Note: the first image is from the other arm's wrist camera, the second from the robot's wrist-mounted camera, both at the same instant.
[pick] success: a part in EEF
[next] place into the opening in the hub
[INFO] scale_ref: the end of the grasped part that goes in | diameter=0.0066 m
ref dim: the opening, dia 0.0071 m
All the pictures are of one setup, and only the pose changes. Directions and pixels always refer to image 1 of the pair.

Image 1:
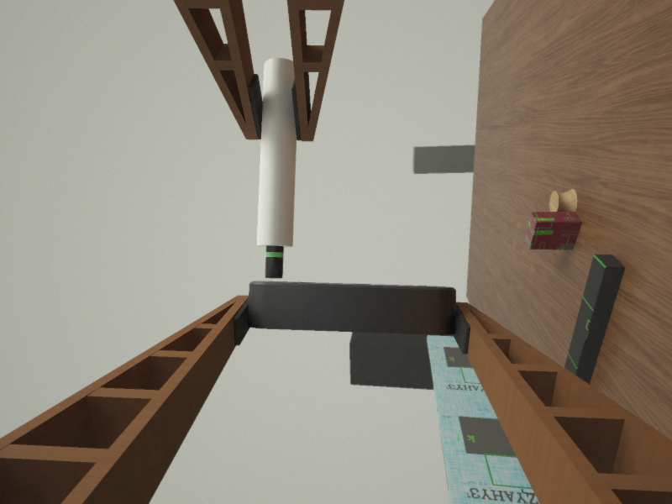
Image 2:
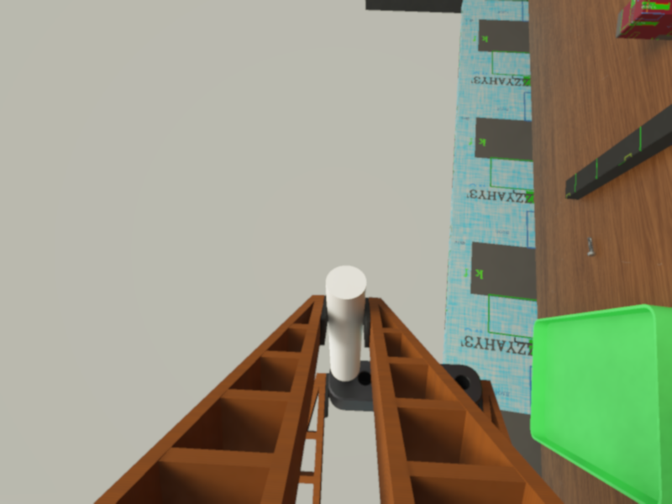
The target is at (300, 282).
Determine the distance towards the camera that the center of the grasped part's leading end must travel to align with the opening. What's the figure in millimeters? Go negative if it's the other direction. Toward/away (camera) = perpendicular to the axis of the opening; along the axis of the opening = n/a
1.2
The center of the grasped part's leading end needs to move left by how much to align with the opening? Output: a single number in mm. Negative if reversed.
-9.8
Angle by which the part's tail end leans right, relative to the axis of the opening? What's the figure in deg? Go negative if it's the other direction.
0
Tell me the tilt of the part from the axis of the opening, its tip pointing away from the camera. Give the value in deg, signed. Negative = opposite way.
0
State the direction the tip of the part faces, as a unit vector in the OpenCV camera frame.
[-0.03, 1.00, -0.05]
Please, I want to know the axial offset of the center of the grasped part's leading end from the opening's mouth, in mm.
1.3

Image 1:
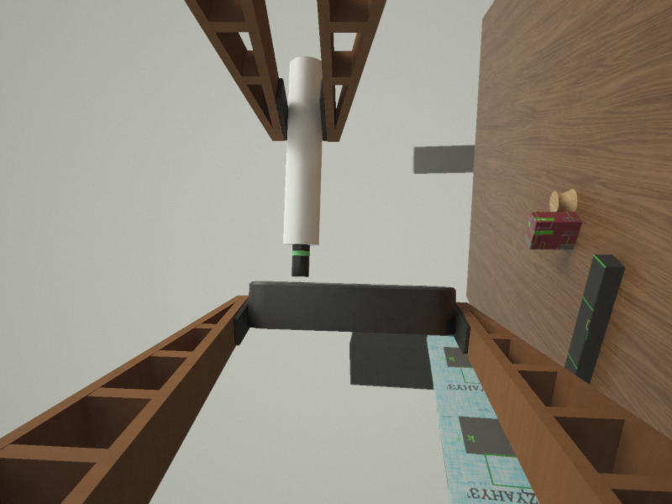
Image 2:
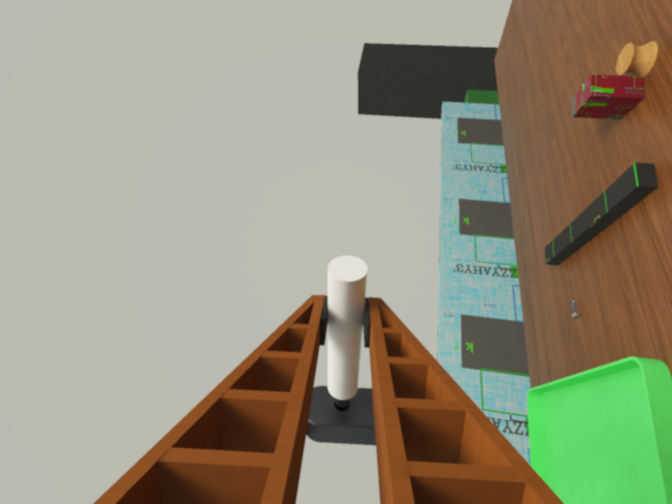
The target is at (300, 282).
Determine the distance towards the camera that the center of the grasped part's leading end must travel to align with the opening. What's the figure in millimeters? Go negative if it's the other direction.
0.0
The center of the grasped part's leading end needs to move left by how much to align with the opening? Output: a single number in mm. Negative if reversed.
0.0
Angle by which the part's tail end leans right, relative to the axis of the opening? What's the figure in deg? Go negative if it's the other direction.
0
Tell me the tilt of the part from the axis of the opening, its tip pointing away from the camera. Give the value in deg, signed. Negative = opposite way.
0
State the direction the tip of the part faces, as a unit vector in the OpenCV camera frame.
[-0.03, 1.00, -0.05]
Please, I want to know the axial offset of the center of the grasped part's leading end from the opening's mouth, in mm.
2.2

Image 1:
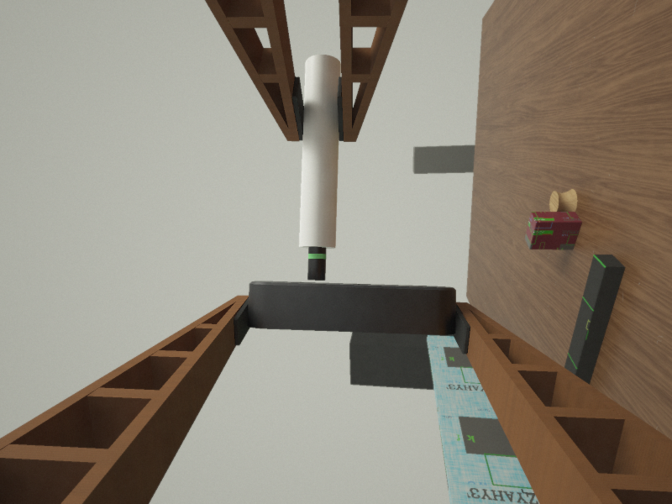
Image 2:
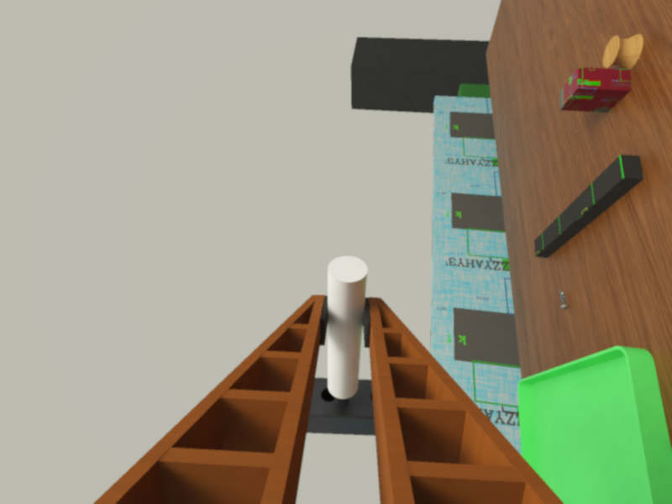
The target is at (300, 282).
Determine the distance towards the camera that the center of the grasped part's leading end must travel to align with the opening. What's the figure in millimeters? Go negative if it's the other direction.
-3.8
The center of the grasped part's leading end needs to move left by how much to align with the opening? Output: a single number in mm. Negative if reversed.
6.0
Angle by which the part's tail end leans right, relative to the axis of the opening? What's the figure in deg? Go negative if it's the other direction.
0
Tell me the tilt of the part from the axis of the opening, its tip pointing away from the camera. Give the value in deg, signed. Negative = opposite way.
0
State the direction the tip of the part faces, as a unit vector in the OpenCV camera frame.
[-0.03, 1.00, -0.05]
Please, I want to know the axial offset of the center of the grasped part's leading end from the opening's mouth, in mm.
1.1

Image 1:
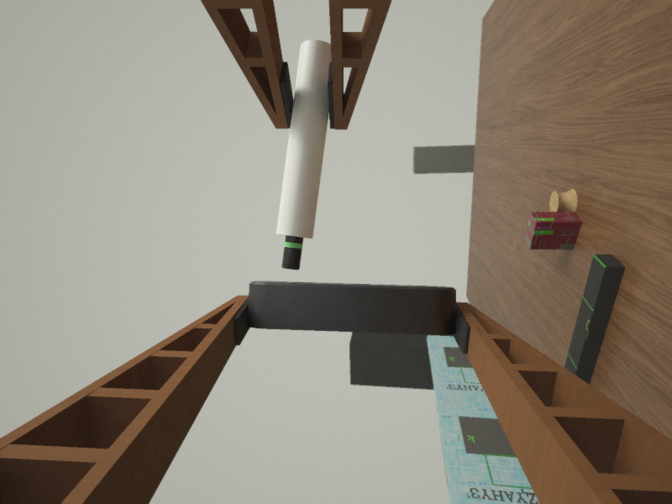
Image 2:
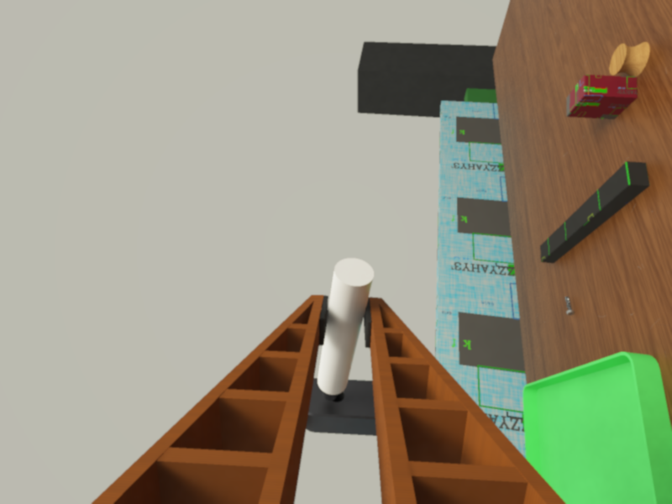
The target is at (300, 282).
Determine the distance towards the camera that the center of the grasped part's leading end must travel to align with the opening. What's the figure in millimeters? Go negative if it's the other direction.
-2.5
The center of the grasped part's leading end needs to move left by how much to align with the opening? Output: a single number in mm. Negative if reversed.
-3.7
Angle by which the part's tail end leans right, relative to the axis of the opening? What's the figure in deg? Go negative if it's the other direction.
5
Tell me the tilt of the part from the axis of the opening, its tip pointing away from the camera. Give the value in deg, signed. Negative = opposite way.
4
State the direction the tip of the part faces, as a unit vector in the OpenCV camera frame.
[-0.13, 0.99, 0.00]
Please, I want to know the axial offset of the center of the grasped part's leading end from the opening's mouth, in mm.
5.0
